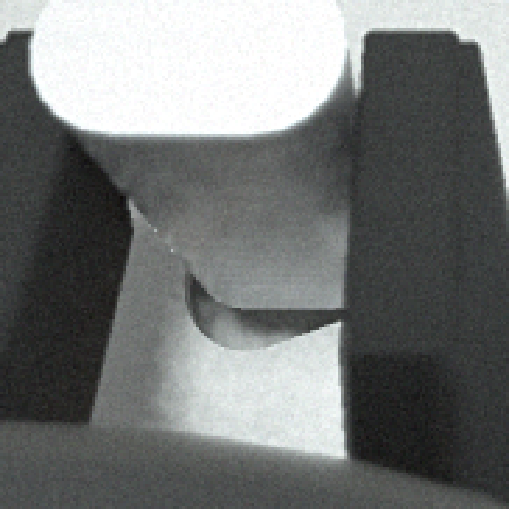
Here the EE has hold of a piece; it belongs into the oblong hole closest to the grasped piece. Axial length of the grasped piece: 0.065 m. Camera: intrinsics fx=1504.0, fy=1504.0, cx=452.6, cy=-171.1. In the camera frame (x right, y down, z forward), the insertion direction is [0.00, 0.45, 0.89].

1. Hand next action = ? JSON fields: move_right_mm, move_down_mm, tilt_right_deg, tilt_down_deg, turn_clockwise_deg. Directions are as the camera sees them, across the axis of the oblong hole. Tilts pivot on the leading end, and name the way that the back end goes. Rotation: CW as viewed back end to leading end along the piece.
{"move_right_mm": -0.9, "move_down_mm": 0.3, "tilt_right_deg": 0, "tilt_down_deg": 0, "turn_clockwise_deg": -19}
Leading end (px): (290, 252)
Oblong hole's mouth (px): (288, 268)
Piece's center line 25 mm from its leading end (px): (262, 194)
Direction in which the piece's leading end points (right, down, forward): [0.00, 0.45, 0.89]

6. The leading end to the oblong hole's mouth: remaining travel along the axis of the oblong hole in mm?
Can't tell exactly when looking along the axis: about 0 to 9 mm. A look from the side would settle it.
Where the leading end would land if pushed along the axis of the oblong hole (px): (296, 265)
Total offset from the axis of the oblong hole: 1.0 mm
